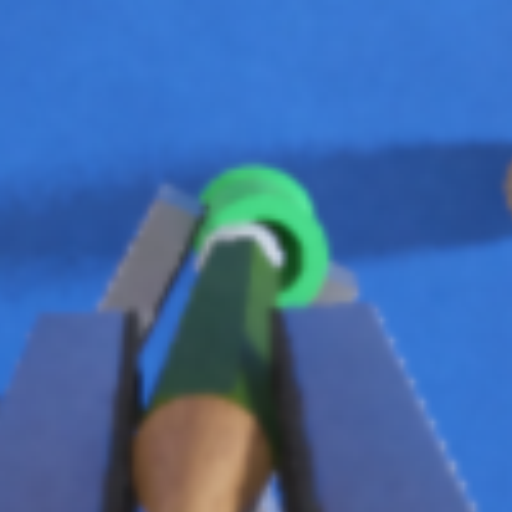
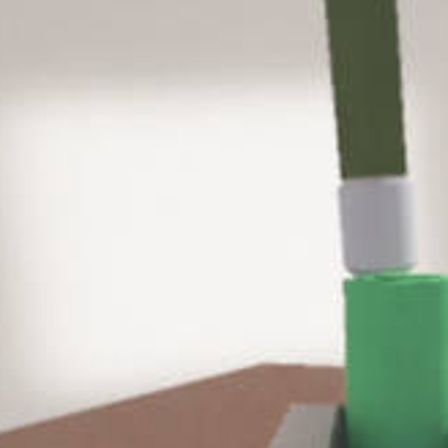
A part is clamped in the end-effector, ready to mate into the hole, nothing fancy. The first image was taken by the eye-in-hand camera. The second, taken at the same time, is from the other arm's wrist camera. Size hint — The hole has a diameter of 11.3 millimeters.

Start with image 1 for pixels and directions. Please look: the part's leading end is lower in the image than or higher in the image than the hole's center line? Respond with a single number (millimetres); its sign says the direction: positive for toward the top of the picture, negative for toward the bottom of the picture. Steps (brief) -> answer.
Leading end at (240, 259), hole at (264, 258)
Gap along the axis ≈ 0.9 mm
Pushed straight in, it lands at (239, 258)
Its miss has a component of 0.7 px toward the bottom of the picture
Scale that way ≈ 7.19 px/mm
Offset = 0.7 / 7.19 = 0.1 mm
Answer: -0.1

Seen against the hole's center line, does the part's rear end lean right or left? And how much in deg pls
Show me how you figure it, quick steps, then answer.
Leading end at (240, 259)
50 mm back along its center line: (228, 320)
If it were straight, that would be at (254, 317)
The difference has a component of 26.1 px left
At about 9.67 px/mm, that's 26.1 / 9.67 = 2.7 mm
Its rear end leans asin(2.7 / 50) = 3° that way, so its leading end points right
Answer: left, 3°
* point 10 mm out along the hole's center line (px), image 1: (267, 267)
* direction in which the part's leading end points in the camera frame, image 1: [0.08, -0.12, 0.99]
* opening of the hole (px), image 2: (402, 277)
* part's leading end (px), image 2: (381, 272)
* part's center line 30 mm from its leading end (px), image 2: (364, 44)
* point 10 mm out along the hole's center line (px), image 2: (401, 205)
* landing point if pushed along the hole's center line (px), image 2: (381, 278)
